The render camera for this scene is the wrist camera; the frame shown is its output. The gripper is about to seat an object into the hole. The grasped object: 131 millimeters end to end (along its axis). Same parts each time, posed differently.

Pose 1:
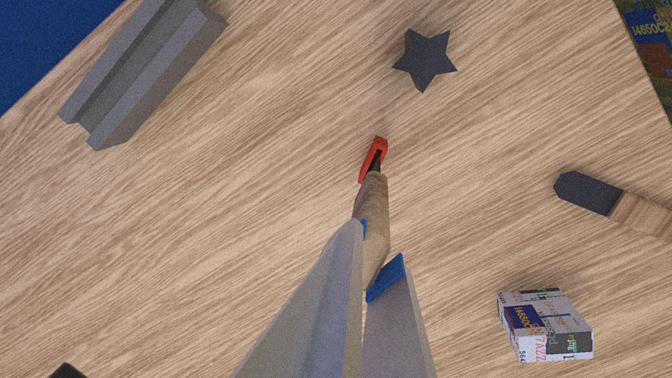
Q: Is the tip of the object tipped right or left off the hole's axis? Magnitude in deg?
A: 0 degrees

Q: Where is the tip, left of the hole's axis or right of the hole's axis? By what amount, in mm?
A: 0.3 mm right

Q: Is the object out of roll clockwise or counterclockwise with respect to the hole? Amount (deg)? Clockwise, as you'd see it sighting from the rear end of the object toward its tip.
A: 0 degrees

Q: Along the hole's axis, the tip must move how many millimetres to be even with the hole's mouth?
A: Can't tell exactly when looking along the axis: probably 9 to 37 mm. A look from the side would settle it.

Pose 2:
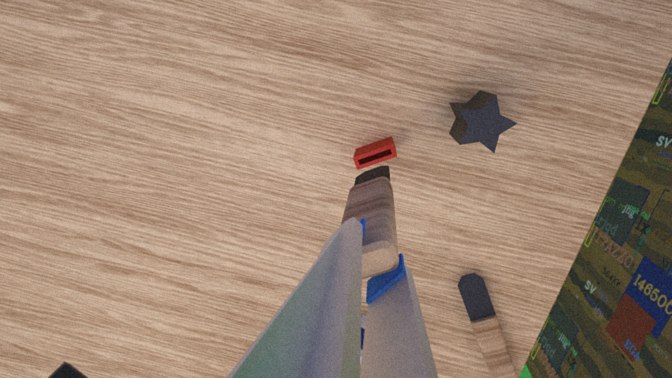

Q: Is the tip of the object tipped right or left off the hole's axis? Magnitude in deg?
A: 0 degrees

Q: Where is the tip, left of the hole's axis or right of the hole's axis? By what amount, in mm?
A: 0.9 mm left

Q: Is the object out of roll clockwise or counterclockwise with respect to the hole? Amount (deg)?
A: 1 degree counterclockwise

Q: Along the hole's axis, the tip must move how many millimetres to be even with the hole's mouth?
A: Can't tell exactly when looking along the axis: probably 25 to 55 mm. A look from the side would settle it.

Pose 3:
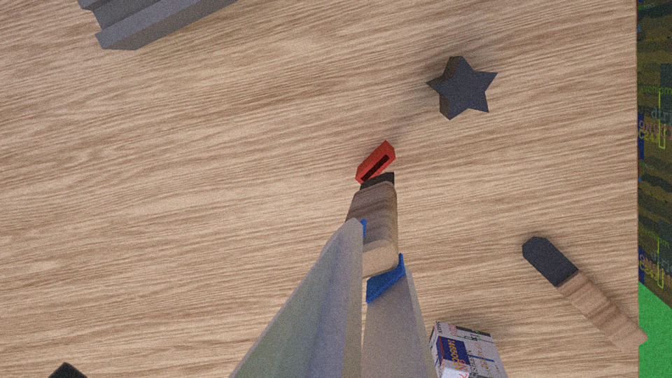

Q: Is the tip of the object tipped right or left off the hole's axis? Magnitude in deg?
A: 2 degrees right

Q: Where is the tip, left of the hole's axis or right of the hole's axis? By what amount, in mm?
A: 2.4 mm right

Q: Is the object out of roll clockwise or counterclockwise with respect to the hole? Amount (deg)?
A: 23 degrees clockwise

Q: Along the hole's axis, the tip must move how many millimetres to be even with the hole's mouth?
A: Can't tell exactly from this far: probably 10 to 39 mm. A closer look would settle it.

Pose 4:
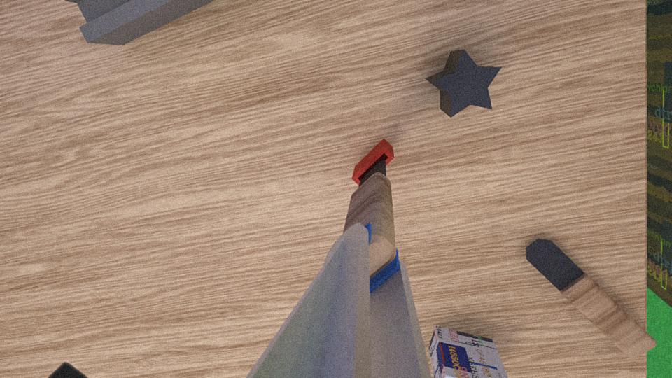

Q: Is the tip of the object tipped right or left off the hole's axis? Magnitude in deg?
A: 0 degrees

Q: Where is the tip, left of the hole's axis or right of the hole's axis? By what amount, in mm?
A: 0.0 mm

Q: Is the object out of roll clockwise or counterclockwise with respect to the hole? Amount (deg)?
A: 0 degrees

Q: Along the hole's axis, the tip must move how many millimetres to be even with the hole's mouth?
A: Can't tell exactly when looking along the axis: probably 0 to 26 mm. A look from the side would settle it.

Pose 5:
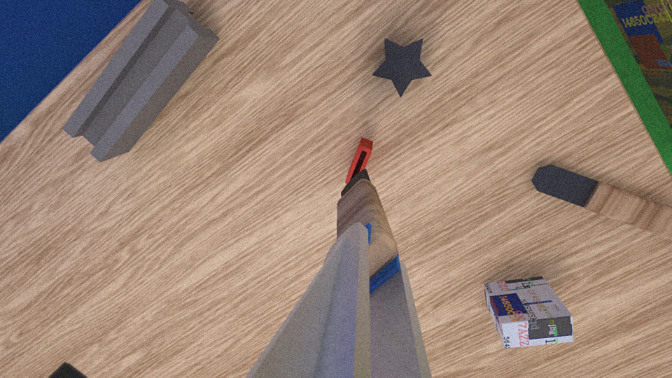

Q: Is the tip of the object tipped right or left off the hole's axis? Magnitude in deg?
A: 5 degrees left

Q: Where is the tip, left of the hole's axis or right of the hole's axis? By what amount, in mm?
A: 1.7 mm left

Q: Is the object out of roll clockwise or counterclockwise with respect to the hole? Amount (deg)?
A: 23 degrees clockwise

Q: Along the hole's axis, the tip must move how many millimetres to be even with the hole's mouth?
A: Can't tell exactly from this far: probably 25 to 55 mm. A closer look would settle it.
